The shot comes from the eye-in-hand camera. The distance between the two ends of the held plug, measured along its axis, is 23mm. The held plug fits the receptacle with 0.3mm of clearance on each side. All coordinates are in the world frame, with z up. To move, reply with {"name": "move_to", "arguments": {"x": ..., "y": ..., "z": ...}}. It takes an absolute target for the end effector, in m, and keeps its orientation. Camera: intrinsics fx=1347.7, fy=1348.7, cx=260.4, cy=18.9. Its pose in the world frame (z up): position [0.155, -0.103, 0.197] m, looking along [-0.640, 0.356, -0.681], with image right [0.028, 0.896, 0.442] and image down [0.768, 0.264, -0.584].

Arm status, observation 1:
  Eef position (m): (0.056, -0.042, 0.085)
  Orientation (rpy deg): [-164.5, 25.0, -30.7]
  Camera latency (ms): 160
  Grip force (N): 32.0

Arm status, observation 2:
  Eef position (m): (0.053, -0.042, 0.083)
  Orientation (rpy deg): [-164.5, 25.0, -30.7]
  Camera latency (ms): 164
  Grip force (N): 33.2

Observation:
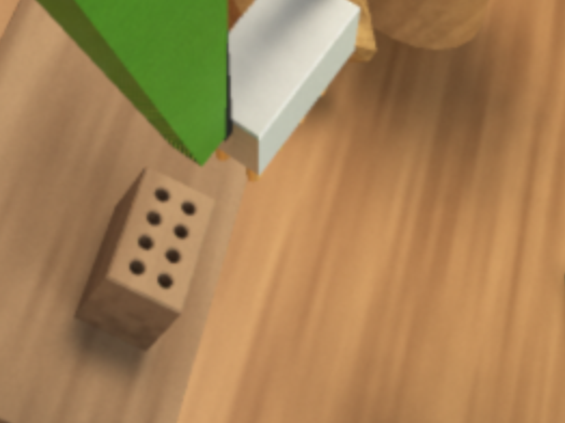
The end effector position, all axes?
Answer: (0.053, -0.042, 0.083)
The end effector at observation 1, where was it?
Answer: (0.056, -0.042, 0.085)
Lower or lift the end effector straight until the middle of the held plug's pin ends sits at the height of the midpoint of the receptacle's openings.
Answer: {"name": "move_to", "arguments": {"x": 0.053, "y": -0.042, "z": 0.035}}
